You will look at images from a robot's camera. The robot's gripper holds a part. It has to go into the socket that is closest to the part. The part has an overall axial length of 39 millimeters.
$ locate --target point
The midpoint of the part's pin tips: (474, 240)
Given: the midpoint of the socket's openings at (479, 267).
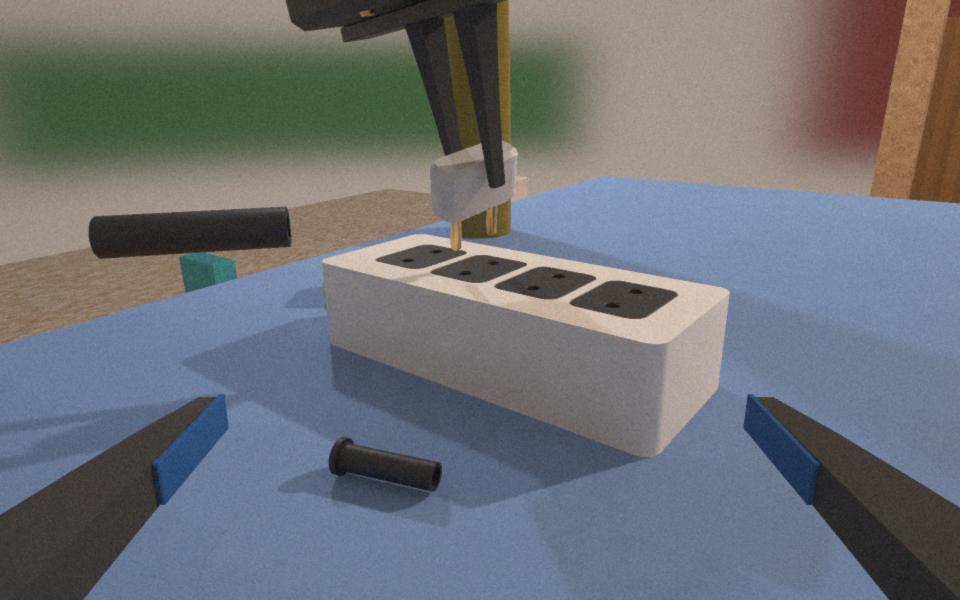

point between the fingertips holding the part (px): (478, 185)
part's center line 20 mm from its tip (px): (474, 198)
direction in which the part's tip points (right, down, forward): [-0.02, 0.77, 0.64]
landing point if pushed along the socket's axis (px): (474, 270)
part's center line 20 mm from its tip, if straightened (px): (473, 192)
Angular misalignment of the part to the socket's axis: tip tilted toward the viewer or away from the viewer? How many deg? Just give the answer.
20° away
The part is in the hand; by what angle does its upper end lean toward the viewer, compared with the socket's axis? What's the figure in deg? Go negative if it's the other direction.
+20
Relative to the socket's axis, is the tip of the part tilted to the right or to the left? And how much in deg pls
1° left
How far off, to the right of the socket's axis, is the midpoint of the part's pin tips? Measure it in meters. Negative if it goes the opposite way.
-0.0020
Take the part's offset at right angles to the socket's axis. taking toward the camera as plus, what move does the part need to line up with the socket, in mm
-4.0 mm
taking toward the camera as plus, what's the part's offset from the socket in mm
+4.0 mm
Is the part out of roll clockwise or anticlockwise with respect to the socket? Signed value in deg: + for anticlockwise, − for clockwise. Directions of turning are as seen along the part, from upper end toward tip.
-12
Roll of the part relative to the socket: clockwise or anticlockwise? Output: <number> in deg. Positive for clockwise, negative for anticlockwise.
+12
